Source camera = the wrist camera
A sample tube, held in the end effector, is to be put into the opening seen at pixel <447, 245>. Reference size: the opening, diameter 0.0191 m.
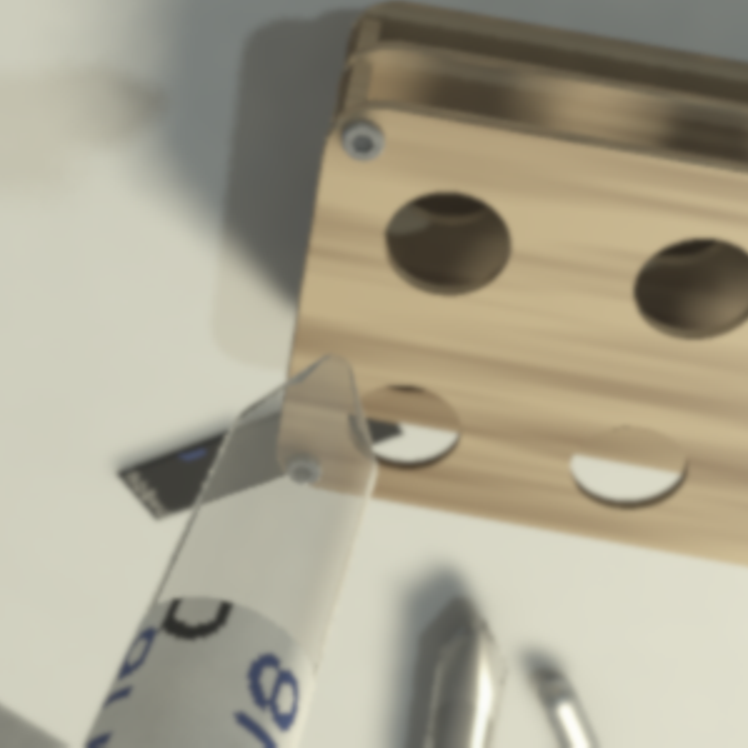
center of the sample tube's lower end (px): (335, 368)
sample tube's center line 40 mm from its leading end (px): (221, 669)
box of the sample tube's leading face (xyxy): [318, 354, 352, 381]
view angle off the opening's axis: 35 degrees
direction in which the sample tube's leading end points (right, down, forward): [0.23, -0.49, 0.84]
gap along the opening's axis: 41.4 mm
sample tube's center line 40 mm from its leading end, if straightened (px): (284, 682)
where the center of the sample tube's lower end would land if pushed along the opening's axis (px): (366, 177)
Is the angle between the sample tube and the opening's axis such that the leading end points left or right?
right
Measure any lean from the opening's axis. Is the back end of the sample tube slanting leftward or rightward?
It slants leftward.
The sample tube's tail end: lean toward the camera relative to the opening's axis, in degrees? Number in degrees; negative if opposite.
0
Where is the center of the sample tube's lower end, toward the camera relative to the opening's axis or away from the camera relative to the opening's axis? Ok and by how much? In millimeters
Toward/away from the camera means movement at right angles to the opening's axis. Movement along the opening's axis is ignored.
toward, 10.4 mm
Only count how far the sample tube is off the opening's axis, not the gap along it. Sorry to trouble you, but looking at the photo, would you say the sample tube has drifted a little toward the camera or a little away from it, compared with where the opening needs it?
toward
